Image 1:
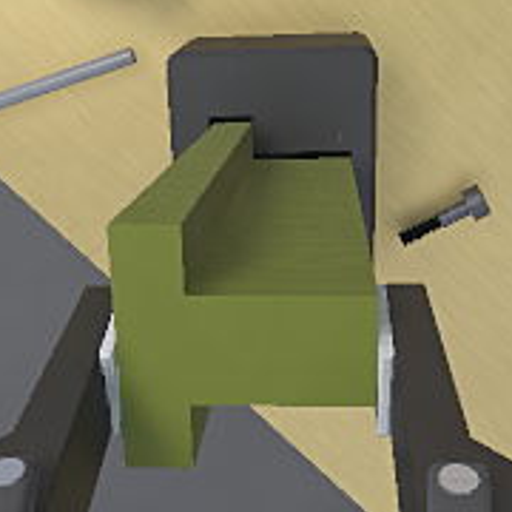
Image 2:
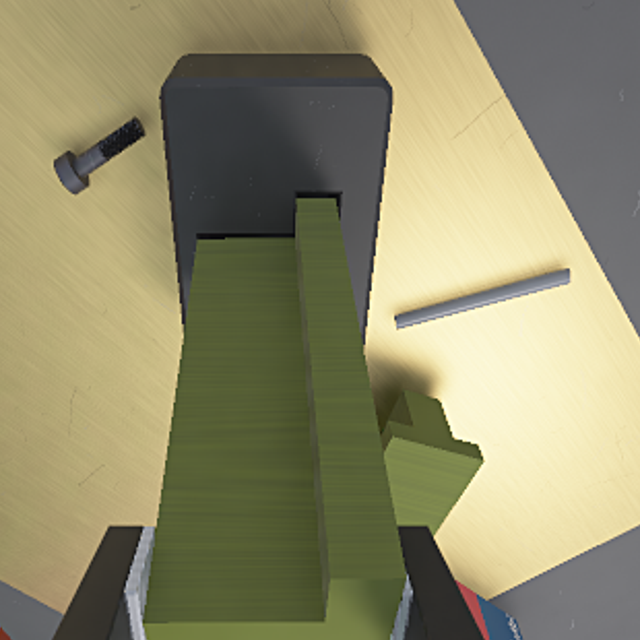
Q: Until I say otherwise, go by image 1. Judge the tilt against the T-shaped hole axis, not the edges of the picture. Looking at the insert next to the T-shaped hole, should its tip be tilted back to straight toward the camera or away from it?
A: Its tip should be tilted back toward the camera.
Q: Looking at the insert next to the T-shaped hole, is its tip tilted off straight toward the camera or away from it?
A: Its tip is tilted off away from the camera.
